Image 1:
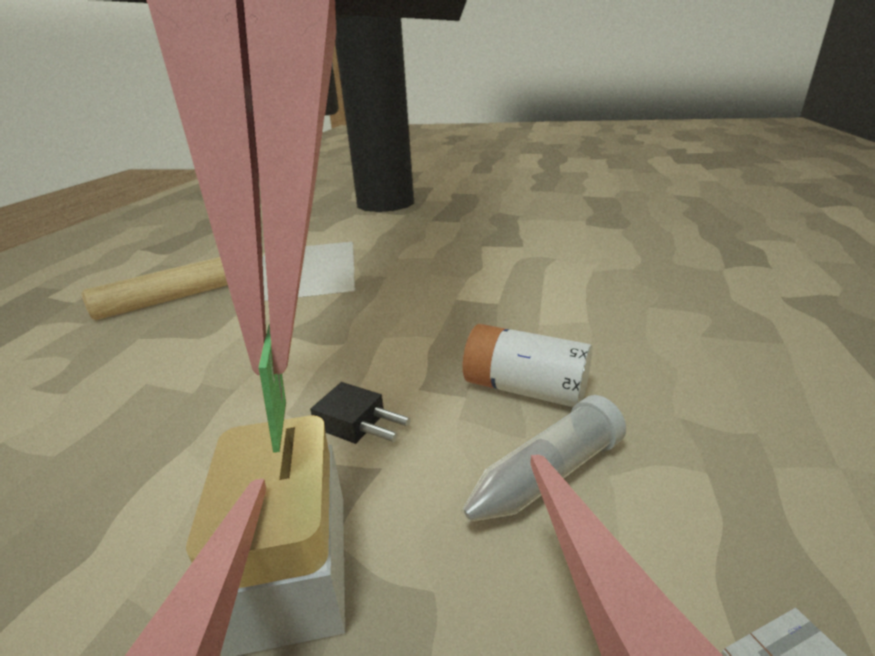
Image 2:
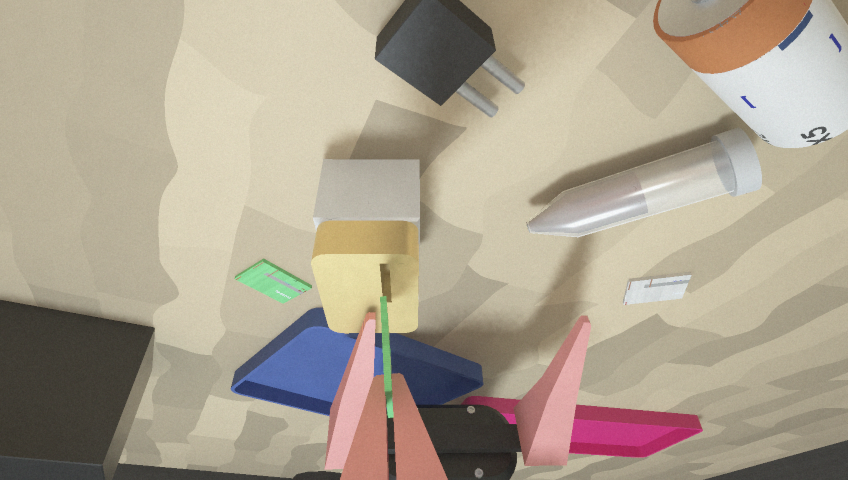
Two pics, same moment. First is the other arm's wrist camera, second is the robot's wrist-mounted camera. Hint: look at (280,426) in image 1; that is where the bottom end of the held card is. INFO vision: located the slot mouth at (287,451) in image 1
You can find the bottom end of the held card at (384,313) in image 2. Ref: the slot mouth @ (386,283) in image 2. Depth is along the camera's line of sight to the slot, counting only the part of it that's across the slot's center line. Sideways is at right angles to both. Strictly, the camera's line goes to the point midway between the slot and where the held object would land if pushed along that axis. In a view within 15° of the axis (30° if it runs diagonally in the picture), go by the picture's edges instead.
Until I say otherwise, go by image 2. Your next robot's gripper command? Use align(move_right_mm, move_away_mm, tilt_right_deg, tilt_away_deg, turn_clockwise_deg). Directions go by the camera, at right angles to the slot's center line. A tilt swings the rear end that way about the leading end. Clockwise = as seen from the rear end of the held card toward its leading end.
align(0.0, -1.0, -5, -1, 0)
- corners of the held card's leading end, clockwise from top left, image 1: (280,403), (286,403), (280,452), (272,453)
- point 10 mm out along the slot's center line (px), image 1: (281,429)
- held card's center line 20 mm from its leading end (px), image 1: (272,377)
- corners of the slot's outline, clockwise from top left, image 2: (379,263), (389,263), (391,302), (383,302)
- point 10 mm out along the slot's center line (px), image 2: (384,307)
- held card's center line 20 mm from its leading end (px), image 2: (387,368)
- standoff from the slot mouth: 12 mm
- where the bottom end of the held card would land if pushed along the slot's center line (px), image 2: (386,285)
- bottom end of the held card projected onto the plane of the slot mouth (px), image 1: (287,453)
